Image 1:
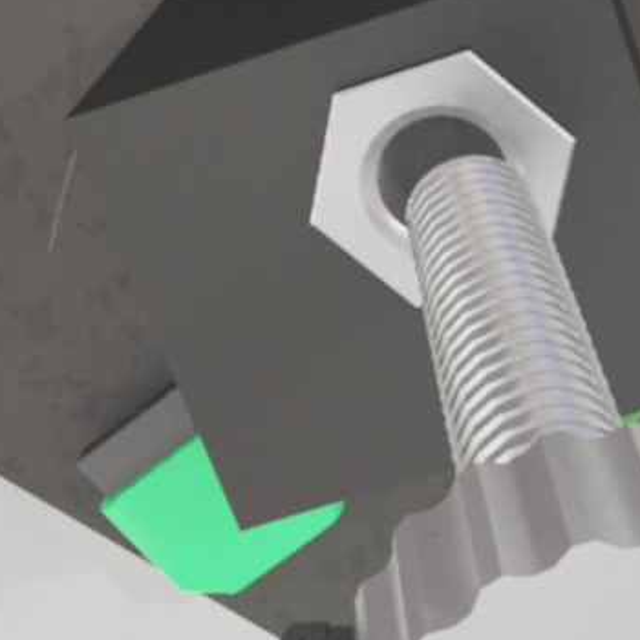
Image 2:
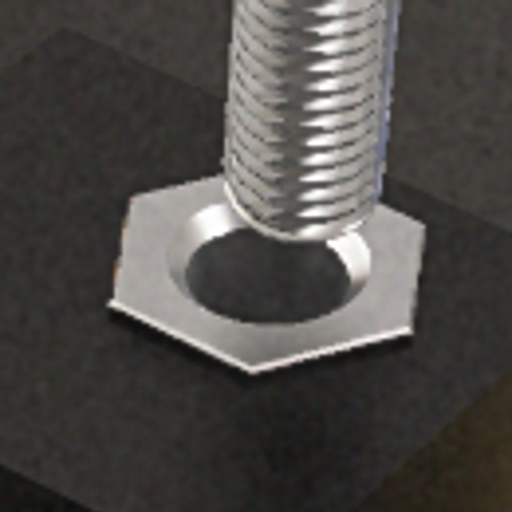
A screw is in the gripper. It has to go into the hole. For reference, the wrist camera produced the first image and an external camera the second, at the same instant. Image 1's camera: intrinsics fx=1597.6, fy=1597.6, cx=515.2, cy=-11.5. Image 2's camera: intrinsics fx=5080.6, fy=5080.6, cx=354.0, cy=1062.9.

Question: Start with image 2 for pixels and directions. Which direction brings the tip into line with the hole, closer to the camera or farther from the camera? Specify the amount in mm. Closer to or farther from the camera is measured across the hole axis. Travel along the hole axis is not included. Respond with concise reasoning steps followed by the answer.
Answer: Image 2: tip at (301, 188), hole at (268, 260)
Image 1: tip at (470, 212), hole at (441, 183)
Let g be the gap along the axis, d the offset away from image 2's camera, and s the offset to the right in image 2
s ≈ 3.0 mm
In image 2 it looks 7.3 mm out along the axis: 0.79 g + 0.61 d = 7.3
In image 1 it looks 3.8 mm across the axis (right is positive): -0.86 d + 0.51 s = 3.8
Solving: g = 11.3 mm, d = -2.6 mm
Final answer: 2.6 mm farther
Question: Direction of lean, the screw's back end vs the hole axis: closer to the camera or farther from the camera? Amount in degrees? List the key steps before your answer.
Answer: Tip at (301, 188)
20 mm back along its center line: (313, 46)
If it were straight, that would be at (310, 19)
The difference has a component of 23.2 px closer to the camera
At about 6.09 px/mm, that's 23.2 / 6.09 = 3.8 mm
Its back end leans asin(3.8 / 20) = 11° that way, so its tip points farther from the camera
Final answer: 11° closer
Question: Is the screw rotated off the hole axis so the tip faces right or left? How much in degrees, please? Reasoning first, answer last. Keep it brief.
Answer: Tip at (301, 188)
20 mm back along its center line: (313, 46)
If it were straight, that would be at (310, 19)
The difference has a component of 4.6 px right
At about 10.39 px/mm, that's 4.6 / 10.39 = 0.4 mm
Its back end leans asin(0.4 / 20) = 1° that way, so its tip points left
Final answer: 1° left
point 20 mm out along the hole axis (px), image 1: (433, 249)
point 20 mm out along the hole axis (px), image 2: (275, 98)
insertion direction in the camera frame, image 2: [-0.05, 0.69, 0.72]
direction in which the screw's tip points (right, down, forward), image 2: [-0.07, 0.54, 0.84]
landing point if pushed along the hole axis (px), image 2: (297, 278)
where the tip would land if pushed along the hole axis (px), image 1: (473, 178)
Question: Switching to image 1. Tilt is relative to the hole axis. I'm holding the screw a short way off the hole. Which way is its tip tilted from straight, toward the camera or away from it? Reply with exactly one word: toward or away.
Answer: toward
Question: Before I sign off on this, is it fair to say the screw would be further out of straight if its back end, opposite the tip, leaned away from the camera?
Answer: Yes
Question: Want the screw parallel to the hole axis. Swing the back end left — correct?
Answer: yes
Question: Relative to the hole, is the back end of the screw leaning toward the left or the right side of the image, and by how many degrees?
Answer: Toward the right side, 10 degrees
